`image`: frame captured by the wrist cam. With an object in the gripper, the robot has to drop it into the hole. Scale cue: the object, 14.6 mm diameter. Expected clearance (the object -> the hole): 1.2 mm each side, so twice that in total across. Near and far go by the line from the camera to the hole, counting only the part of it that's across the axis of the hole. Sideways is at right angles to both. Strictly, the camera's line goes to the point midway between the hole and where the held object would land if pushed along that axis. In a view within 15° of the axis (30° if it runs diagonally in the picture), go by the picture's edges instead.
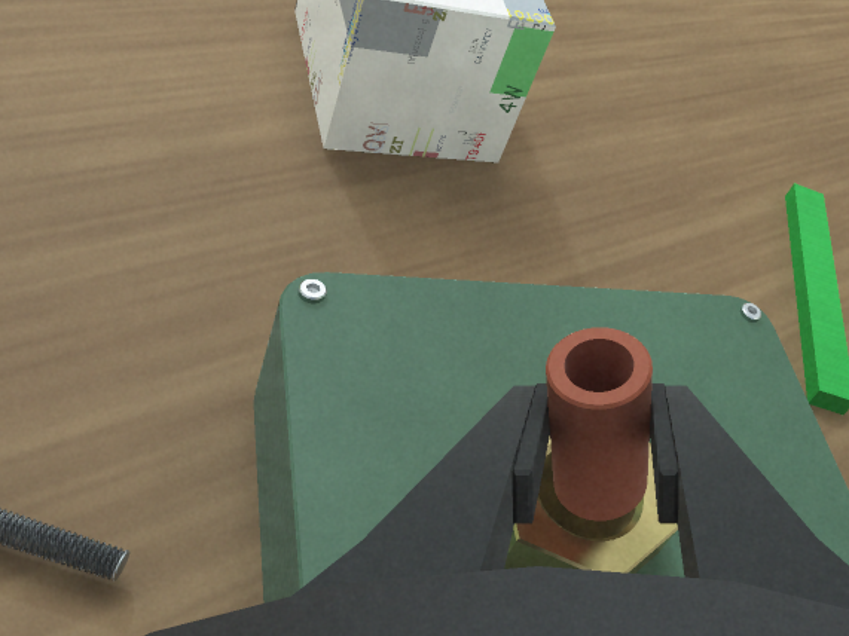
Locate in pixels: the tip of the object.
(600, 479)
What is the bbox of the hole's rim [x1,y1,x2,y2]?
[538, 441, 638, 535]
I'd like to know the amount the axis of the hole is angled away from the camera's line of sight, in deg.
39 degrees
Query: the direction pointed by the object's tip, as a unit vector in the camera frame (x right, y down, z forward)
[-0.02, 0.72, 0.69]
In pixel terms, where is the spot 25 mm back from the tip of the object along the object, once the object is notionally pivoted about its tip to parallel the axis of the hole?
(667, 385)
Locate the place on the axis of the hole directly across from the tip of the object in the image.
(598, 473)
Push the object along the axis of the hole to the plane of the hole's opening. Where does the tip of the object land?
(591, 493)
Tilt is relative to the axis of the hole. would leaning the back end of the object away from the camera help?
yes
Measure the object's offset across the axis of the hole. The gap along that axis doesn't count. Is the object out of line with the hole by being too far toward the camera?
Yes
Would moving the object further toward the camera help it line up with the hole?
No
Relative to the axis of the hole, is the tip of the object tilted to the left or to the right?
right
